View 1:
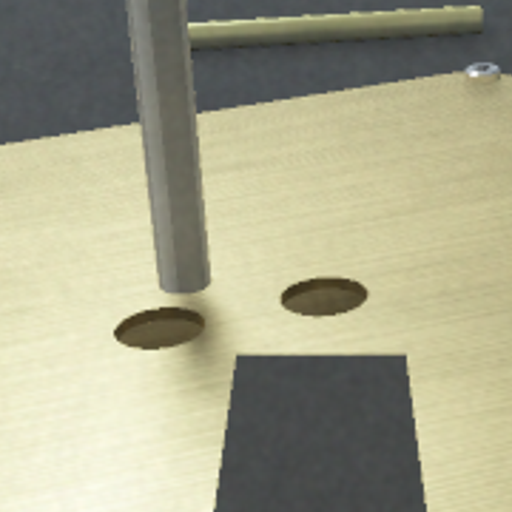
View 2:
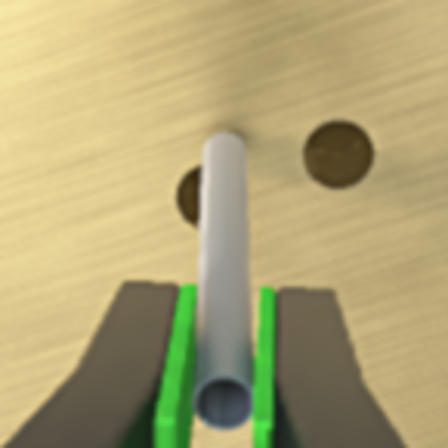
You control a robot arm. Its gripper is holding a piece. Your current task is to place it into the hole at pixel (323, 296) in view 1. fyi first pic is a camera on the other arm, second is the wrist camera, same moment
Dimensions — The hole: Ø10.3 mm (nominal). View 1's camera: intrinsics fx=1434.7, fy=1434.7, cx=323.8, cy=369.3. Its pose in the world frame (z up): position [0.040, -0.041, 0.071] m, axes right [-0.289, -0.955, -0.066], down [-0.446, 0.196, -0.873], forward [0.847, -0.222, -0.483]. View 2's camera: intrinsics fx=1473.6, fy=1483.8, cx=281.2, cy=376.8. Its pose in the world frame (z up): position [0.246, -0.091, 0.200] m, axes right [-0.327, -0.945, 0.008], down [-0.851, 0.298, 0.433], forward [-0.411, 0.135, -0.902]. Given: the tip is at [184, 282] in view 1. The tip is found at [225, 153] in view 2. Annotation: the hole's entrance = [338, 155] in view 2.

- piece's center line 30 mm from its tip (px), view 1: [158, 28]
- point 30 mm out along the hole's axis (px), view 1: [304, 39]
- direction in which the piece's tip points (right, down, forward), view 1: [0.04, 0.86, 0.51]
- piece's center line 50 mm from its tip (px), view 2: [224, 302]
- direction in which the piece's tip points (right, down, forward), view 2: [-0.03, -0.46, 0.89]
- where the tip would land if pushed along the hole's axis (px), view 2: [225, 149]
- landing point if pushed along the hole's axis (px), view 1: [187, 298]
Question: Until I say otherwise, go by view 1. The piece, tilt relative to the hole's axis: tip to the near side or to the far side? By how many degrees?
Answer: far side, 2°
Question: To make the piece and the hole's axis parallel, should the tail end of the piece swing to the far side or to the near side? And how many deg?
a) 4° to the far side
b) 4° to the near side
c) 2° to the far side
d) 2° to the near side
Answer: c
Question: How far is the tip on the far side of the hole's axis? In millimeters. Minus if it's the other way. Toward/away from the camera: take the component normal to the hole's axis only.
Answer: 2.9
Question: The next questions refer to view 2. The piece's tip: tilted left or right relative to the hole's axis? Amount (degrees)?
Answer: left, 1°
